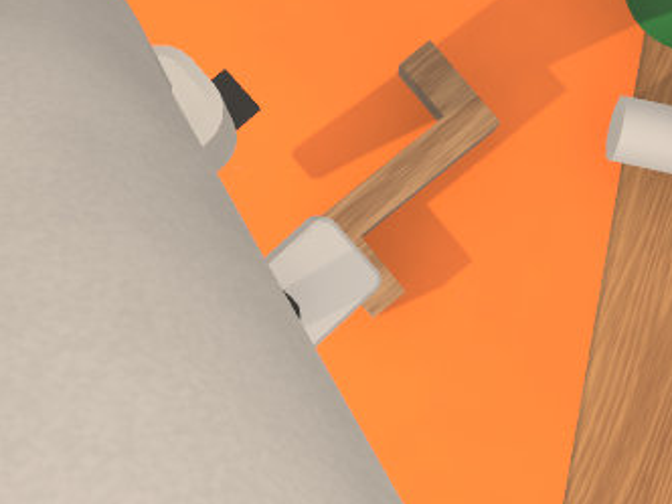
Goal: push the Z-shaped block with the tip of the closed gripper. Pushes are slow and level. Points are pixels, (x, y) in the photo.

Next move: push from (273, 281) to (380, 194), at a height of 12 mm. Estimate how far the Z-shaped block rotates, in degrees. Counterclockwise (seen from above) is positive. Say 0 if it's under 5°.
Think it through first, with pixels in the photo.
In the photo, it goes mostly right.
The center of mass is at (401, 178).
The push's line passes through the center of mass.
Pushing right, through the center of mass, slides it with almost no turn.
Answer: 0
